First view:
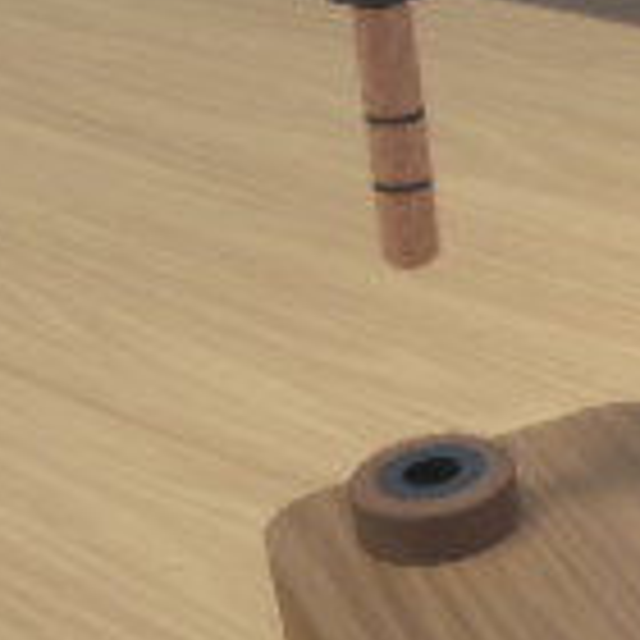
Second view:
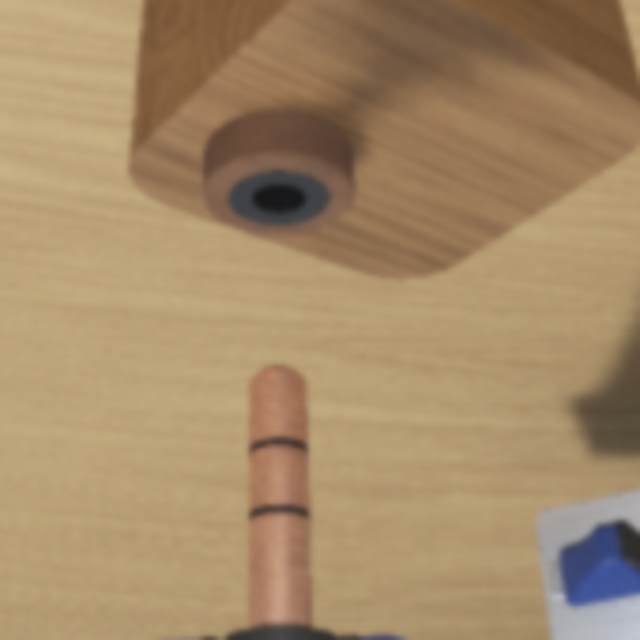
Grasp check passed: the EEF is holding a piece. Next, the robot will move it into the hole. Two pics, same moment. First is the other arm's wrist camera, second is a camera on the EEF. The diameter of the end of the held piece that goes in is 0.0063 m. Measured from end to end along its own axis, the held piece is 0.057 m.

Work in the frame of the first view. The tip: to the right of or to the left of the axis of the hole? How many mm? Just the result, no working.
right, 1.7 mm
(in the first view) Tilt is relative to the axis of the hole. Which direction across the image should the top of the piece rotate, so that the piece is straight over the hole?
Left
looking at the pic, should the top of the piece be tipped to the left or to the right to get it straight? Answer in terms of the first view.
left
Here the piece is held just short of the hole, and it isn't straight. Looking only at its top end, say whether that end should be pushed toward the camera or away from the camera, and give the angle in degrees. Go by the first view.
Toward the camera, 2.4°
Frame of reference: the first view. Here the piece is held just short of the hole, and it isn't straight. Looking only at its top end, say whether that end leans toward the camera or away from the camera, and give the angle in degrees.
Away from the camera, 2.4°
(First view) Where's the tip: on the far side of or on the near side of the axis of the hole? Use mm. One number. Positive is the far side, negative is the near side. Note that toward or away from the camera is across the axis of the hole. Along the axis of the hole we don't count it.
2.5
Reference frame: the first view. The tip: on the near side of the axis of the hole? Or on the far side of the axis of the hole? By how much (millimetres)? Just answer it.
far side, 2.5 mm
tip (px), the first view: (412, 261)
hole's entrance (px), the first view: (431, 471)
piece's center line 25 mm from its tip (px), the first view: (385, 39)
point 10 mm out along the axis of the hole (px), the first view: (418, 394)
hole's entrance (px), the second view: (279, 198)
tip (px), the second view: (278, 374)
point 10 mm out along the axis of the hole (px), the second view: (279, 269)
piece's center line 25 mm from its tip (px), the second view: (280, 592)
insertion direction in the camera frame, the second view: [0.00, -0.80, 0.60]
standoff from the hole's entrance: 25.0 mm
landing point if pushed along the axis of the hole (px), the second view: (276, 185)
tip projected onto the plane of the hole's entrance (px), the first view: (444, 459)
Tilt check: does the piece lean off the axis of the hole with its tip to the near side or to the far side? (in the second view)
far side
